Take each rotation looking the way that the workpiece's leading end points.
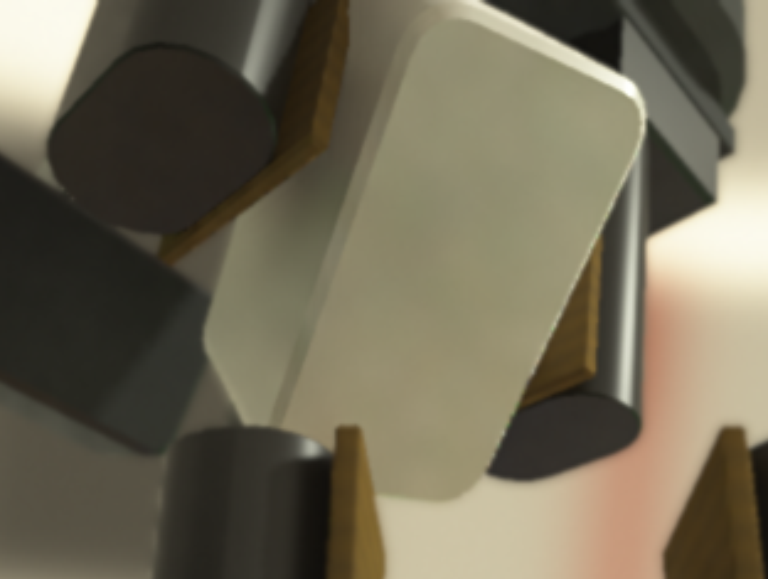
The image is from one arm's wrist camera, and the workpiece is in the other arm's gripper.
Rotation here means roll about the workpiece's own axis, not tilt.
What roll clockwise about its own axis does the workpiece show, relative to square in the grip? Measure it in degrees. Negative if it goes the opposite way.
+20

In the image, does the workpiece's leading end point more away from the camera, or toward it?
toward

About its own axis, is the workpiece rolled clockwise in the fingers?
yes
